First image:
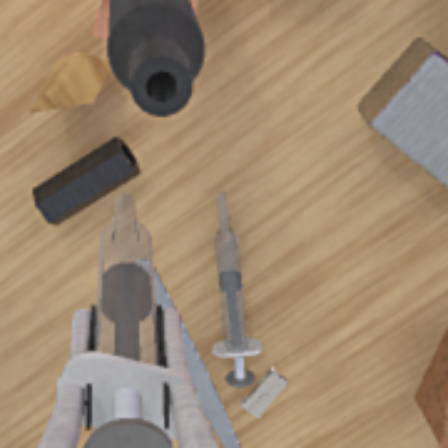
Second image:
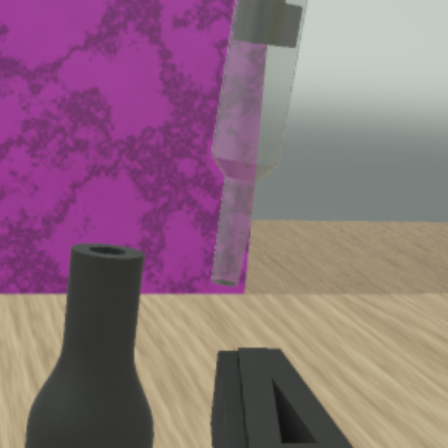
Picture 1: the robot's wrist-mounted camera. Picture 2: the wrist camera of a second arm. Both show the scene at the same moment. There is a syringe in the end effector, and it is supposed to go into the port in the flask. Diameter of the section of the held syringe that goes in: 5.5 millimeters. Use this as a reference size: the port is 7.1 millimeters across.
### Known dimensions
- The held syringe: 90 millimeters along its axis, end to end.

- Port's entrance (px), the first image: (161, 86)
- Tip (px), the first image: (124, 202)
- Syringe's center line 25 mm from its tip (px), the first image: (125, 252)
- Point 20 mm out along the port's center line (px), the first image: (165, 113)
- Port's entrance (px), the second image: (107, 250)
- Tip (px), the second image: (224, 282)
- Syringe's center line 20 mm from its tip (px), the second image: (244, 163)
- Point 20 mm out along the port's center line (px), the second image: (118, 142)
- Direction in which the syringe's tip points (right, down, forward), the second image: [-0.13, 0.95, 0.28]
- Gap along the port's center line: 0.2 mm
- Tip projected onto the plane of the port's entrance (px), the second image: (224, 284)
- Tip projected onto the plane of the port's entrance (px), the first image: (124, 201)
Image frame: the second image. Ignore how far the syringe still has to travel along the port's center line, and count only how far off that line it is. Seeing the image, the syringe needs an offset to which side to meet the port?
The left
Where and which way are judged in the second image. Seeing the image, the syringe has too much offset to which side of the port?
The right
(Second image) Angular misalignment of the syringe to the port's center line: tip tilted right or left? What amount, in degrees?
2° left
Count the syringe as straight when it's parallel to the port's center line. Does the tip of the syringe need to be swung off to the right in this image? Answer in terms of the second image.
Yes.
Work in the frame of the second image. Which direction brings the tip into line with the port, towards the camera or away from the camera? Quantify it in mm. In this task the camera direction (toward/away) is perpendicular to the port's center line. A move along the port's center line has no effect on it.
18.6 mm away
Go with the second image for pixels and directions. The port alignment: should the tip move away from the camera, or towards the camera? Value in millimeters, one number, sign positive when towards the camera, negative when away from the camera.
-18.6
